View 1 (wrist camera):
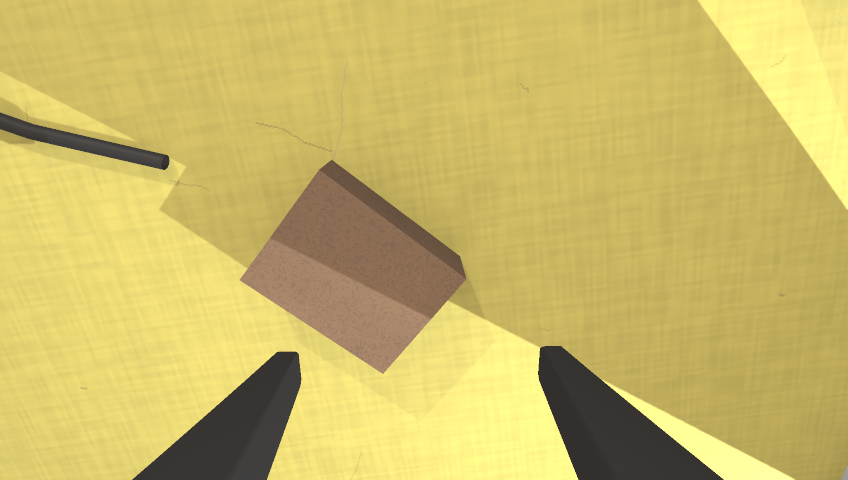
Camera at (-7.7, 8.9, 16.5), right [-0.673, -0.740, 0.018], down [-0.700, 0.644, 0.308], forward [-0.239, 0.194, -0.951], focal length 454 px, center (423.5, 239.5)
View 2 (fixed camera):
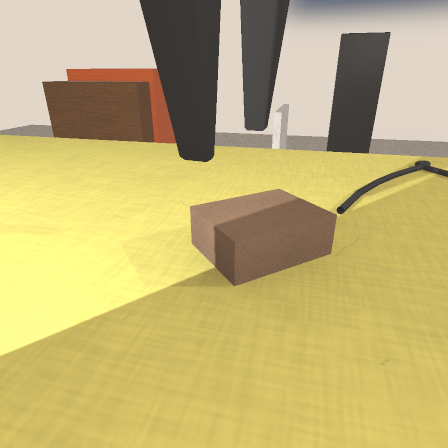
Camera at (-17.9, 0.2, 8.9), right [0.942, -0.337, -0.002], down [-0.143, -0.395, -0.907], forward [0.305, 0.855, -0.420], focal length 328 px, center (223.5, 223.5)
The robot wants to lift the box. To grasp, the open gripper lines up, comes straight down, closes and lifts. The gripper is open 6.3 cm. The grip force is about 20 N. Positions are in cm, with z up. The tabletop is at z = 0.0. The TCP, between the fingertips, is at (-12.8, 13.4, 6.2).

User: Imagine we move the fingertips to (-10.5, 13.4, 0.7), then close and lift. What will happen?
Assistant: A finger hits the box on the way in.

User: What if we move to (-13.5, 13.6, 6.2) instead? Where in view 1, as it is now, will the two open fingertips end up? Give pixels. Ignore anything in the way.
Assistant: (314, 389) and (549, 384)

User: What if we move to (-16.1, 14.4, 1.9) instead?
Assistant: (375, 372) and (543, 368)

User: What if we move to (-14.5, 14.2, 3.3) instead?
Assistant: (341, 364) and (529, 360)

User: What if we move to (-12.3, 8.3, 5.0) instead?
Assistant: (430, 215) and (668, 211)

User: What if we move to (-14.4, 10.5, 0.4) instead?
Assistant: (421, 260) and (586, 257)

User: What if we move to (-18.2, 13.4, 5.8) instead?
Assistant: (436, 474) and (646, 469)
